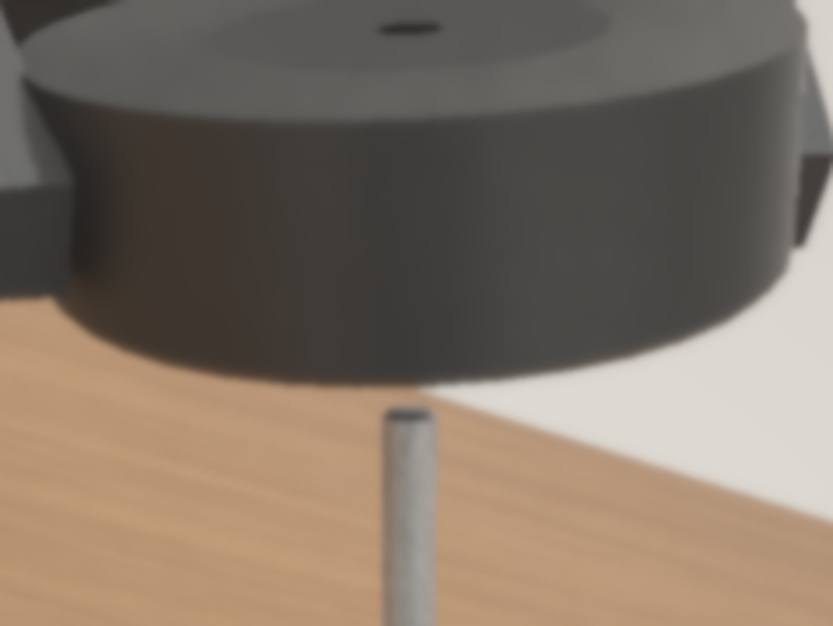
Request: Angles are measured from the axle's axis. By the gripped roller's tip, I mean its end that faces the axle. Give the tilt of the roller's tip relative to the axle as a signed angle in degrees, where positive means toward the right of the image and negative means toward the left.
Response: +3°
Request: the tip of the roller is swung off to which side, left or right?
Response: right
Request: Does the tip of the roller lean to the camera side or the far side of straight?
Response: It leans to the far side, by 9°.
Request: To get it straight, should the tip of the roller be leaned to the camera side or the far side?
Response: Lean it 9° to the camera side.
